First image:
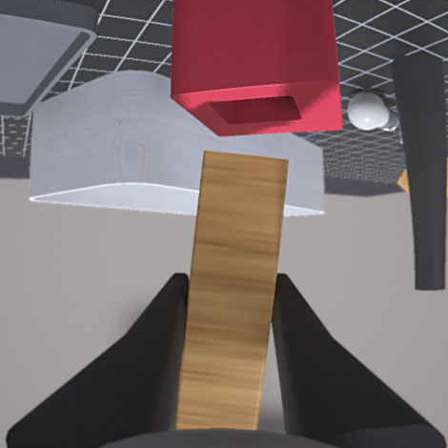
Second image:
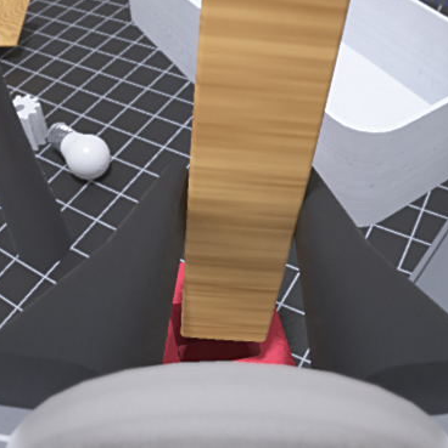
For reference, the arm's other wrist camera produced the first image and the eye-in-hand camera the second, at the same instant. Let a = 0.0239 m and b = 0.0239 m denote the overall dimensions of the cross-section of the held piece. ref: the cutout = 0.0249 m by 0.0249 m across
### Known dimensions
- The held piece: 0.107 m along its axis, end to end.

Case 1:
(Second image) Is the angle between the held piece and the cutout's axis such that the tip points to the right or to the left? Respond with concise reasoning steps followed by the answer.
Tip at (224, 304)
50 mm back along its center line: (242, 183)
If it were straight, that would be at (215, 187)
The difference has a component of 27.3 px to the right
At about 4.41 px/mm, that's 27.3 / 4.41 = 6.2 mm
Its tail end leans asin(6.2 / 50) = 7° that way, so its tip points to the left
Final answer: Left

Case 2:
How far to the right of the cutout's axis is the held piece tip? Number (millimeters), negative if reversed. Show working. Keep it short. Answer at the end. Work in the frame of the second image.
Tip at (224, 304), cutout at (213, 329)
Gap along the axis ≈ 16.1 mm
Pushed straight in, it lands at (226, 331)
Its miss has a component of 13.0 px to the right
Scale that way ≈ 3.2 px/mm
Offset = 13.0 / 3.2 = 4.1 mm
Final answer: 4.1

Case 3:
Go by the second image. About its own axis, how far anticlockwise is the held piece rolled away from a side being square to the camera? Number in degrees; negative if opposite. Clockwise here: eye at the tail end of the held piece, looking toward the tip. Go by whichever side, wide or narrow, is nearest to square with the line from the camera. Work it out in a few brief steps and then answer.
Across its tip, its midline runs from (183, 301) to (265, 307)
Square to the camera, that would run from (184, 298) to (265, 310)
So it's rolled about 5° anticlockwise
Final answer: 5

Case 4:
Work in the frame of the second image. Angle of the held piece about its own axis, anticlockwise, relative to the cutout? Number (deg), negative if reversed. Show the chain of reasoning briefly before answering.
Across its tip, its midline runs from (183, 301) to (265, 307)
Matched to the cutout, that would run from (184, 310) to (264, 298)
So it's rolled about 14° clockwise
Final answer: -14

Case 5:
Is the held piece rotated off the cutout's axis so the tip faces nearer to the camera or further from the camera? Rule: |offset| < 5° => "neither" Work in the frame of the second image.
neither

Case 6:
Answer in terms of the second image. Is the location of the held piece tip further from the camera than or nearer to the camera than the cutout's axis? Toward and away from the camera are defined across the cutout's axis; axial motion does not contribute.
Nearer
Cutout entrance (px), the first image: (257, 111)
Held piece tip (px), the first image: (245, 161)
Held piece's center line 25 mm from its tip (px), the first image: (236, 244)
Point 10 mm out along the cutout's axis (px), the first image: (258, 142)
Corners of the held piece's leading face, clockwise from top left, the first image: (203, 150), (289, 159), (280, 171), (208, 163)
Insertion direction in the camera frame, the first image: [-0.01, -1.00, 0.02]
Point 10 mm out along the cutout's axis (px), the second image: (211, 313)
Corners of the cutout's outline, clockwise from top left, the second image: (167, 304), (242, 289), (262, 354), (181, 371)
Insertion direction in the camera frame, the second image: [0.02, 0.76, 0.65]
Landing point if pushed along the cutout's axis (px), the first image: (244, 110)

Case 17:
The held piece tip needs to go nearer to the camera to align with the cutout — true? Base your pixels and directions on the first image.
No
